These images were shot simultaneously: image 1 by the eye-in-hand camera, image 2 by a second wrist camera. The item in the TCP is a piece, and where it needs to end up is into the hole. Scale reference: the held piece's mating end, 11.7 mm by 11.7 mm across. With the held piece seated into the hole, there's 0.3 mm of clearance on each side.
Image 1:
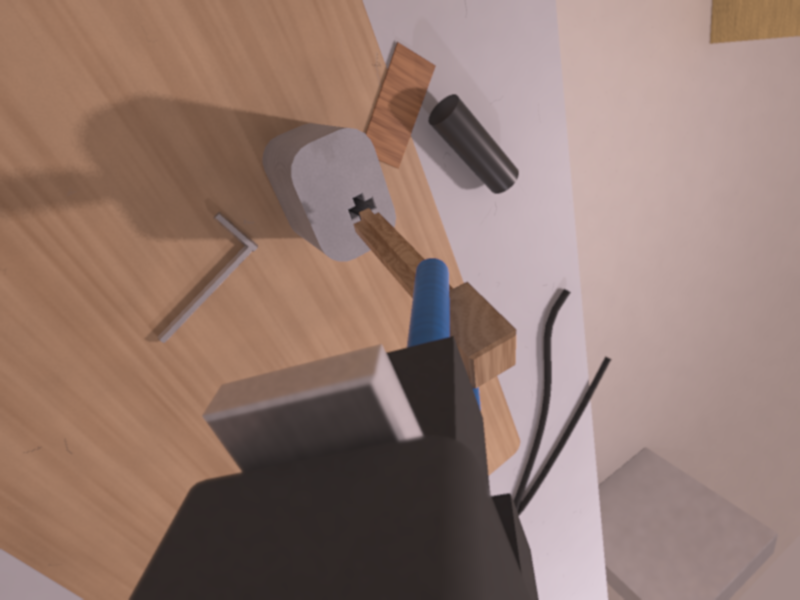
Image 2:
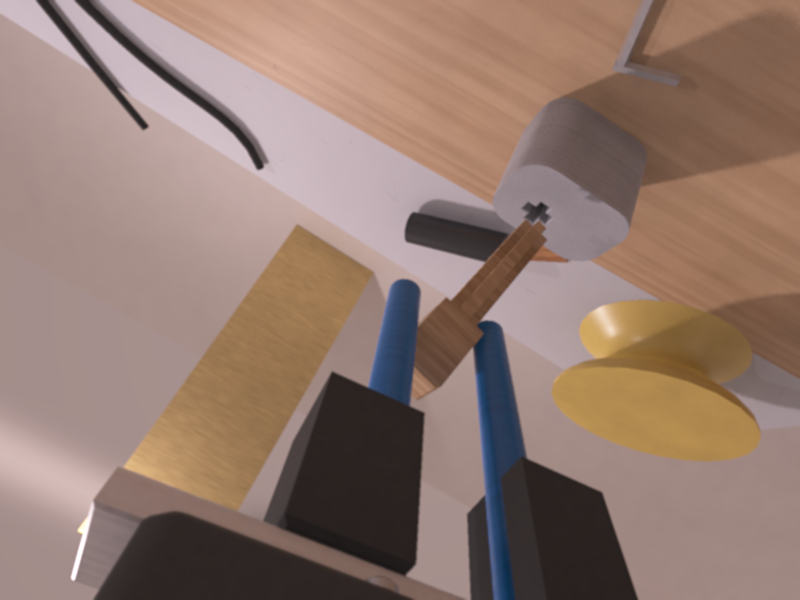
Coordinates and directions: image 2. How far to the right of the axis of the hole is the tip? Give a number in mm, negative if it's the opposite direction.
1.4
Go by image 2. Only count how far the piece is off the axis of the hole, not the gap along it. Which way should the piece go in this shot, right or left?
It should go left.
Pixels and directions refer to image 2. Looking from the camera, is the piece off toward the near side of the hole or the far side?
Near side
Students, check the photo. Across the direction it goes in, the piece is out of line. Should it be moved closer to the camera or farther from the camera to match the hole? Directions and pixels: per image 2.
Farther
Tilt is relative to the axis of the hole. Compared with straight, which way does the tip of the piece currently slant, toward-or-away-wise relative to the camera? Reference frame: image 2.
Away from the camera
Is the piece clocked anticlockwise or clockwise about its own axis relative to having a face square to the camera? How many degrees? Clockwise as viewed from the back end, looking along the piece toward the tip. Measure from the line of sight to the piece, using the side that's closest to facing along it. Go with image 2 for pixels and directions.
6° clockwise
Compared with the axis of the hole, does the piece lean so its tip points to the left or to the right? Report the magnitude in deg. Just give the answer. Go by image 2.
13° right
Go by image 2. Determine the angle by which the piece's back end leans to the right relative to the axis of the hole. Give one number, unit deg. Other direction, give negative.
-13
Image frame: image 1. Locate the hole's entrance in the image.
[362, 208]
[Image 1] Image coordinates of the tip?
[366, 221]
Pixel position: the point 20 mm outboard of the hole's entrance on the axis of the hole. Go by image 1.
[383, 218]
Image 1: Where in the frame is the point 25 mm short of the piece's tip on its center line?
[396, 254]
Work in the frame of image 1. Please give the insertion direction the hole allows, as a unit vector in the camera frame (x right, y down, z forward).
[-0.49, -0.34, 0.80]
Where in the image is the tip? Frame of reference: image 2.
[533, 231]
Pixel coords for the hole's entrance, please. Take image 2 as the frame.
[537, 213]
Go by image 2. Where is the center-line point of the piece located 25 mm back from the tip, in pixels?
[503, 266]
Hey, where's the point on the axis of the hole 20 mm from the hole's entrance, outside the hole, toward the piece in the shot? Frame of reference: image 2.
[523, 248]
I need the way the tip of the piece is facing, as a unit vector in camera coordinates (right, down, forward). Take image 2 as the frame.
[0.60, -0.59, 0.55]
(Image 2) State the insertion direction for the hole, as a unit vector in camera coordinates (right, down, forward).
[0.41, -0.78, 0.47]
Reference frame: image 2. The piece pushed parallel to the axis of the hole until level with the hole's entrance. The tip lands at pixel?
[543, 206]
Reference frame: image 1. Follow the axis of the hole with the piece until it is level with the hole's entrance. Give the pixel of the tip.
[352, 214]
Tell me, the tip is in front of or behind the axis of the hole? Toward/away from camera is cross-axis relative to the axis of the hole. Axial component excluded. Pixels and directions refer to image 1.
In front
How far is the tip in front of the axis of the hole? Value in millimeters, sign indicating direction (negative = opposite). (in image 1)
3.1
